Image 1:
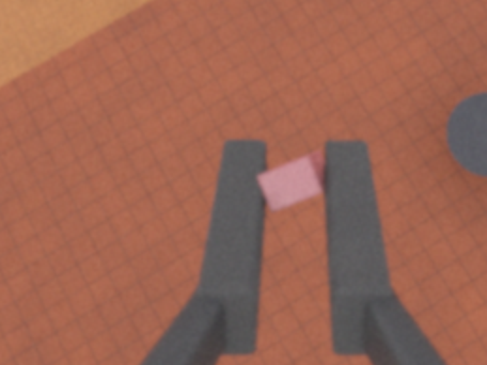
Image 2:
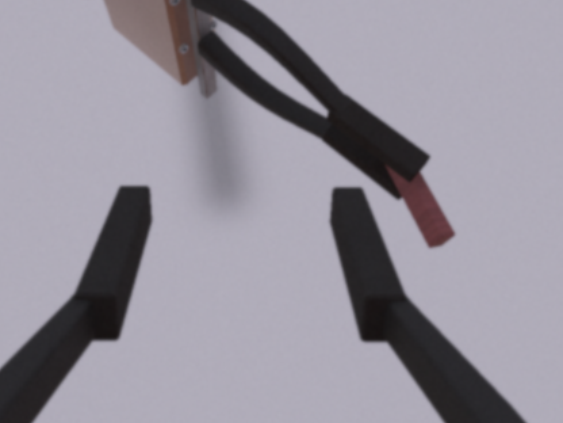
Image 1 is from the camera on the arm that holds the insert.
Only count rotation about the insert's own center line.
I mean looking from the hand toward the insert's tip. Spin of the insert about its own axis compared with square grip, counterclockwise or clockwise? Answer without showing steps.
Counterclockwise
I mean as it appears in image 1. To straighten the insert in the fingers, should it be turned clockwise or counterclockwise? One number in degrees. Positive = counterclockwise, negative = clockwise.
-22
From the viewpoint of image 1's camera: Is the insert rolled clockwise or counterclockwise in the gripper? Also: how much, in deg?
22° counterclockwise
